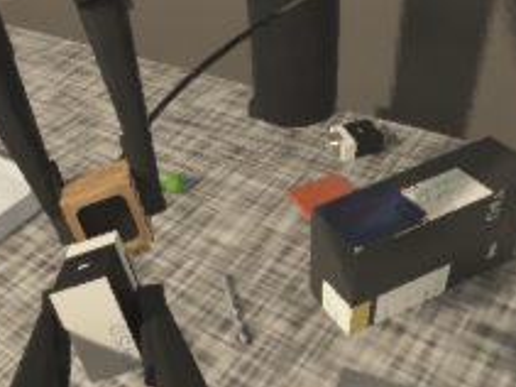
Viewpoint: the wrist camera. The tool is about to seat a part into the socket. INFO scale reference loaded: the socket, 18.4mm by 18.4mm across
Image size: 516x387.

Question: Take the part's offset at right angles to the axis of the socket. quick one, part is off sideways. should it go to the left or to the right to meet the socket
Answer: to the left

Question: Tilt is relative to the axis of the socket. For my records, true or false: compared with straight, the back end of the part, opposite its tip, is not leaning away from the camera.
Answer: True

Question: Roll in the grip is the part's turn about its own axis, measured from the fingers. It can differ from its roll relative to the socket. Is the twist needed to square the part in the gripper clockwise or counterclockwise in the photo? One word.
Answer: clockwise

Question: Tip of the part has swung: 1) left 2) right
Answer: 2

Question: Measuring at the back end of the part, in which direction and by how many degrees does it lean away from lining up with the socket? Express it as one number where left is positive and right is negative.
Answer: +5°

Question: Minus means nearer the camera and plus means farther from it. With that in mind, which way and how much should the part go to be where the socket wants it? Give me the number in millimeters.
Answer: -3.4 mm
